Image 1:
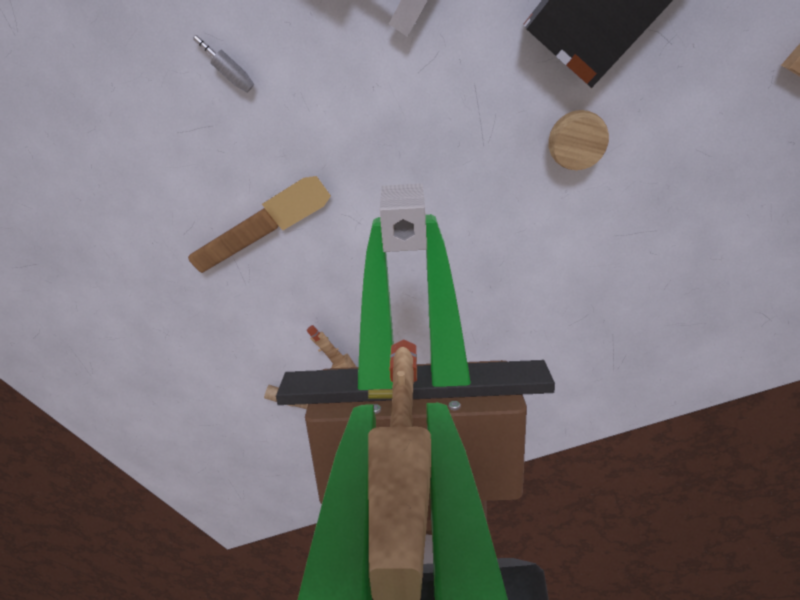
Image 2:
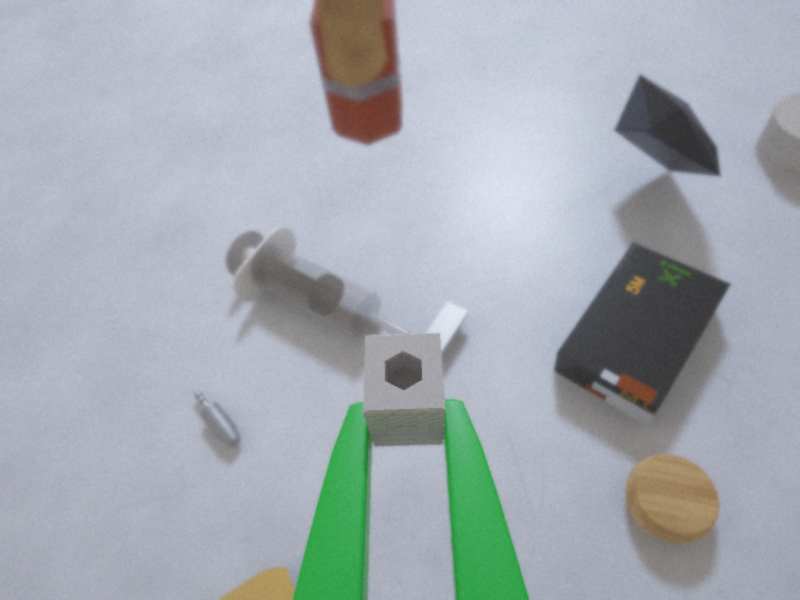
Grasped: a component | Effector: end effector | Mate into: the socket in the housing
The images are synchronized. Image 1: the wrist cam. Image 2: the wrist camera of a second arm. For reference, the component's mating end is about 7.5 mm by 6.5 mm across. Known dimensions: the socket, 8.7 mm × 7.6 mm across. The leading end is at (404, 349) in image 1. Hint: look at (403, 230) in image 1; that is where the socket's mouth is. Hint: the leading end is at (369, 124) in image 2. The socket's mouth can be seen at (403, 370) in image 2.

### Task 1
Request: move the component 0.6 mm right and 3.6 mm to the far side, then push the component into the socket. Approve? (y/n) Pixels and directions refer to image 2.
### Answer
No. Swing the component's rear end 3 degrees to the near side, pivoting on its leading end. Then make that move, and push it straight in.
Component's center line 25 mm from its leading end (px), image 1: (401, 415)
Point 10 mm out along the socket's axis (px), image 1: (403, 242)
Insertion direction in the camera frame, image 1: [0.00, -0.55, 0.84]
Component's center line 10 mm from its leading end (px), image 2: (353, 16)
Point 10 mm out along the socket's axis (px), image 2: (400, 348)
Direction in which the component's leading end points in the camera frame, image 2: [0.08, 0.58, 0.81]
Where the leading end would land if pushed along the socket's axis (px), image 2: (402, 387)
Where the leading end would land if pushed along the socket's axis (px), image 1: (403, 239)
